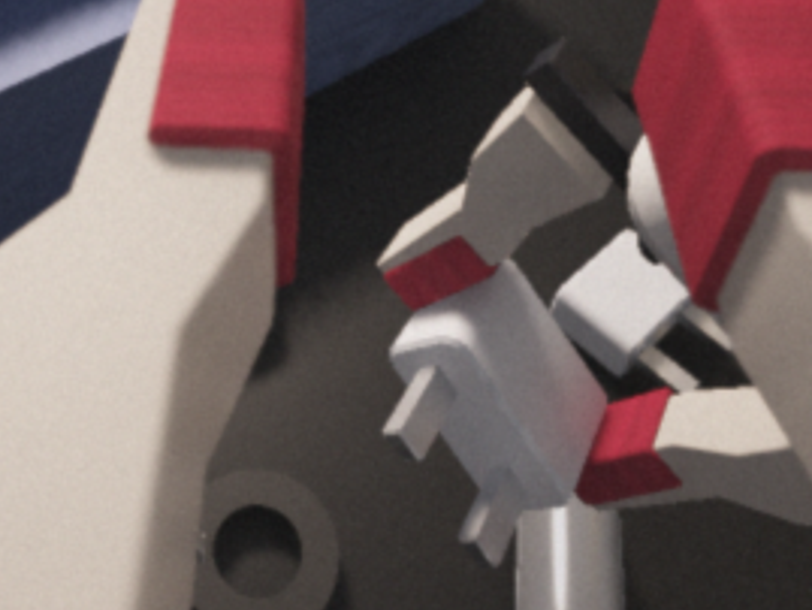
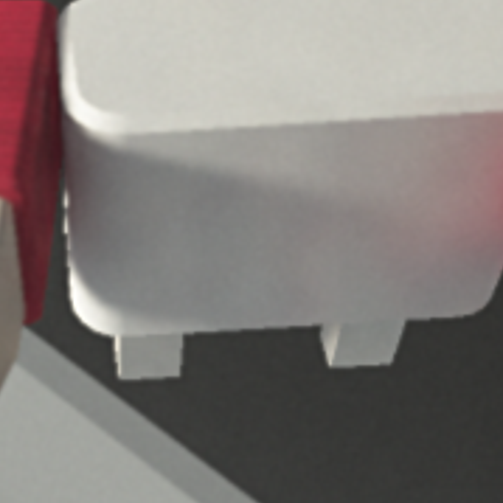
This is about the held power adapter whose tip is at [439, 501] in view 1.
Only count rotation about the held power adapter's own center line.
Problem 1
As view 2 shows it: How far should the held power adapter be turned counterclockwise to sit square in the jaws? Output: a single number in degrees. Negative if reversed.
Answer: -9
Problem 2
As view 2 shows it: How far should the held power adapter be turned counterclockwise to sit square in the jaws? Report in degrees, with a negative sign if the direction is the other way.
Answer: -9
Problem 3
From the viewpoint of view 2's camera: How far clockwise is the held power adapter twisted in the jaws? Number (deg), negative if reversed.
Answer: -9
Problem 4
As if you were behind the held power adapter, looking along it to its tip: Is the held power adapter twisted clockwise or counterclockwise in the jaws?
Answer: counterclockwise
